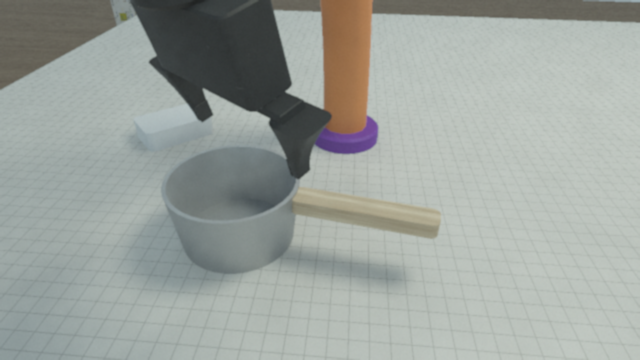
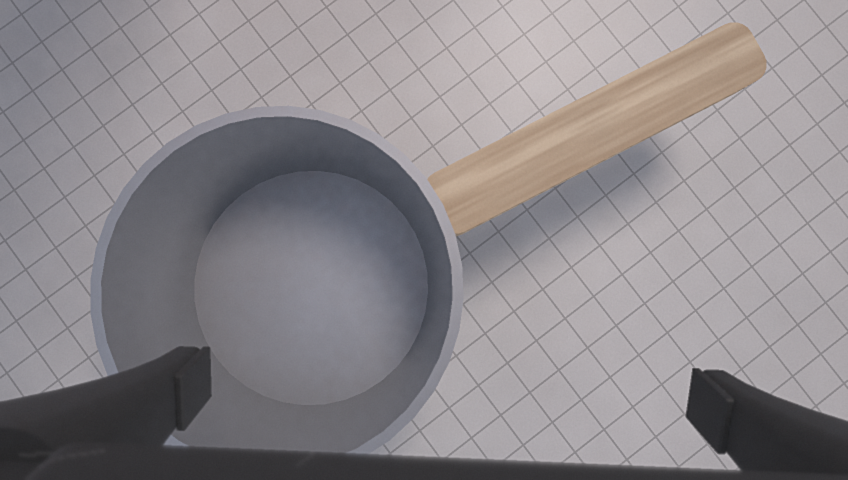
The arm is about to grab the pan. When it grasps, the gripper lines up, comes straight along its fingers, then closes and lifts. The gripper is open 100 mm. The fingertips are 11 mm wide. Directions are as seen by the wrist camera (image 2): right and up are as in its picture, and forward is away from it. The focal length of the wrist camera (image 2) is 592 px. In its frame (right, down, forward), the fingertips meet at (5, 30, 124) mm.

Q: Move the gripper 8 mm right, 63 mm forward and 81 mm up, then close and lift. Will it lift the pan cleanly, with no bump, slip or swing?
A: No.

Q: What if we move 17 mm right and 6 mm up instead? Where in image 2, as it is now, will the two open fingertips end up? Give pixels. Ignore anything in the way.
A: (292, 344) and (768, 365)

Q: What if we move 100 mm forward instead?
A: (306, 312) and (570, 324)

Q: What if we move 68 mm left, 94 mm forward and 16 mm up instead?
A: (119, 271) and (390, 283)
